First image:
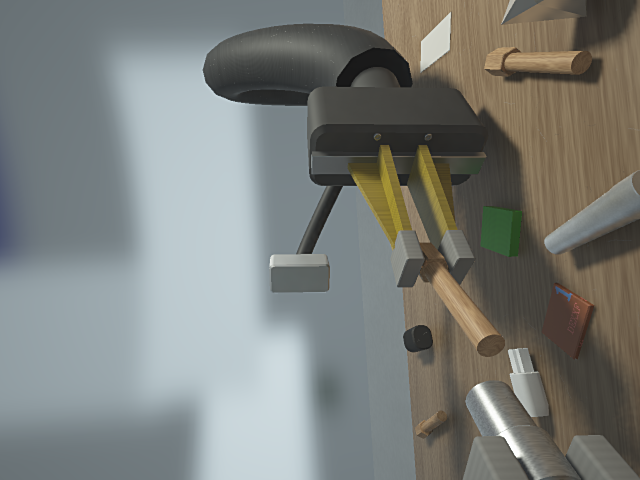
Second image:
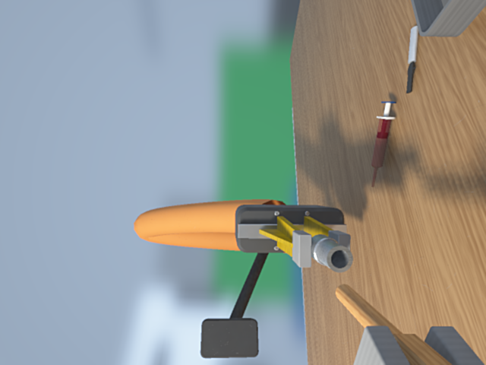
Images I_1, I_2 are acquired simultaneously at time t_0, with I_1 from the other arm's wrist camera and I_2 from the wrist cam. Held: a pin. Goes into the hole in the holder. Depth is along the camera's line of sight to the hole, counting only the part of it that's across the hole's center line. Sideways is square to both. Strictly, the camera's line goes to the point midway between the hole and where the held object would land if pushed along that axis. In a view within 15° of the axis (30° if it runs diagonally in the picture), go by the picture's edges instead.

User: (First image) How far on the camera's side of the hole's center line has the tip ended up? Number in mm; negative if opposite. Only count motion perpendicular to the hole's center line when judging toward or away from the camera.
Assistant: 15
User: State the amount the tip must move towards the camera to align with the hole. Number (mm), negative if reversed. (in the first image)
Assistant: -15
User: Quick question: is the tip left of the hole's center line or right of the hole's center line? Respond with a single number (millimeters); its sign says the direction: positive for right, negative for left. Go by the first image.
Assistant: 11
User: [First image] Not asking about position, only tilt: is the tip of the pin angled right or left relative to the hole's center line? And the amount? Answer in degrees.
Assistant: Right, 0.8°
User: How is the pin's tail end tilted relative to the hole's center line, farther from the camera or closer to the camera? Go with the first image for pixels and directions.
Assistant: Closer
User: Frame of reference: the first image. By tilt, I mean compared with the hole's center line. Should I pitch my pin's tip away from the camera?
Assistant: No.
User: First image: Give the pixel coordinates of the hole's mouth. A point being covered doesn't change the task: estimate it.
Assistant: (488, 397)
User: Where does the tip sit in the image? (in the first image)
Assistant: (491, 345)
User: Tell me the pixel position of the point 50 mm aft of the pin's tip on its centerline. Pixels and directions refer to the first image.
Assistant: (439, 278)
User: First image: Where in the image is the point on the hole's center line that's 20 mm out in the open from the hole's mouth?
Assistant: (466, 360)
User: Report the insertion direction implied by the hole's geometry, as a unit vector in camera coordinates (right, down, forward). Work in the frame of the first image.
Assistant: [0.02, 0.40, -0.92]
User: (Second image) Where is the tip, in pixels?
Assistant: (344, 292)
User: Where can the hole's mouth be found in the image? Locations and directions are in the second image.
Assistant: (339, 259)
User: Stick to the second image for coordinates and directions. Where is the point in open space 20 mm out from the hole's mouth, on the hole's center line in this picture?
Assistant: (354, 268)
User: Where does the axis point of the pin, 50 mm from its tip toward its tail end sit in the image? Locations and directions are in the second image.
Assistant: (391, 339)
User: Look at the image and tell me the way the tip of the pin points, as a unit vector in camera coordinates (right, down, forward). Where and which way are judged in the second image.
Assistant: [-0.01, -0.02, 1.00]
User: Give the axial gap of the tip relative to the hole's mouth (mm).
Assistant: 6 mm
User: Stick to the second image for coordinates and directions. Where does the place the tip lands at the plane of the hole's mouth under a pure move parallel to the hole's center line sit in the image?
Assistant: (339, 288)
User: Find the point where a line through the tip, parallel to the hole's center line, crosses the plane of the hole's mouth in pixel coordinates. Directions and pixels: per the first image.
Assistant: (499, 358)
